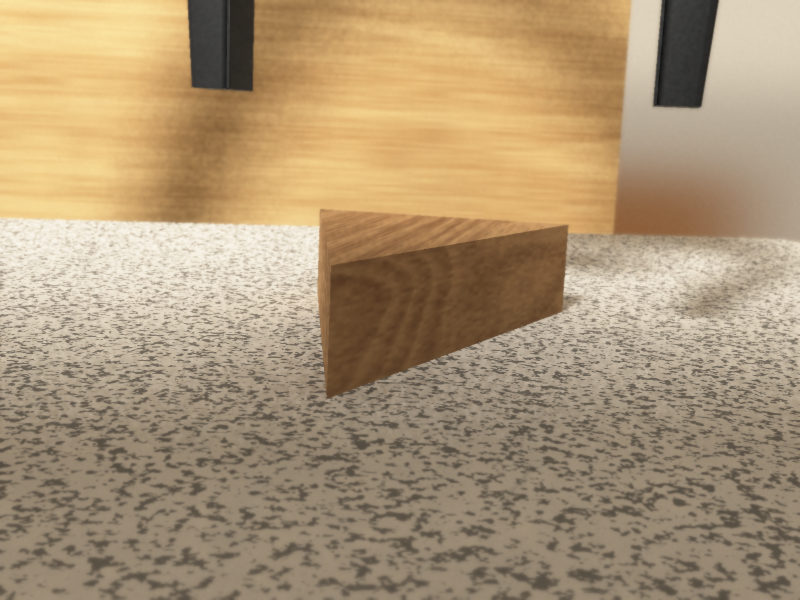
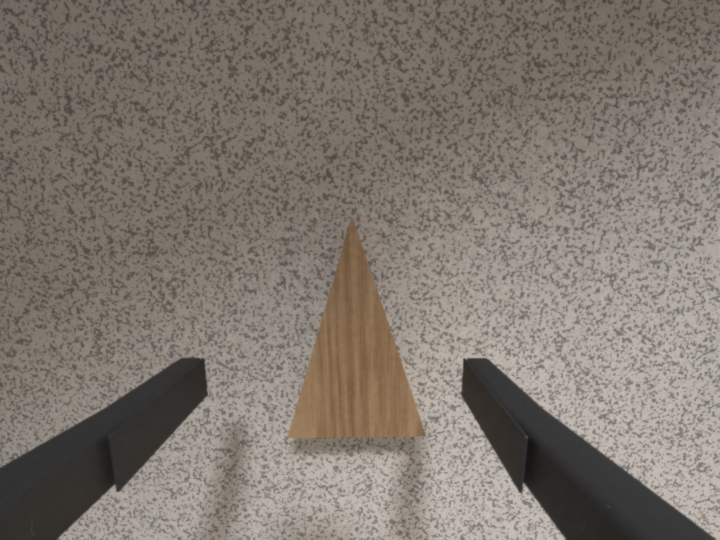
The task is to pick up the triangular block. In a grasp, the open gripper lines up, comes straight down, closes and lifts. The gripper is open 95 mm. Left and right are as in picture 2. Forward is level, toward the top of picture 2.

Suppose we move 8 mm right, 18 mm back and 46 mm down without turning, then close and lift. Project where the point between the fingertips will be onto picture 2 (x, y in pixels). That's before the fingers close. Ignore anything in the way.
(358, 362)

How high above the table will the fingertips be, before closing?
9 mm

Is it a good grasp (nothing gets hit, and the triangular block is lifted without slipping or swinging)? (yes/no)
yes

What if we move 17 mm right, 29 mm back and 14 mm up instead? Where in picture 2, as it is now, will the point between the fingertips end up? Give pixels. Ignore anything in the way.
(381, 479)

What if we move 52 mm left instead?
(193, 376)

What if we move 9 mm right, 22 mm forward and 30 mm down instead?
(358, 298)

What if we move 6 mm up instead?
(332, 385)
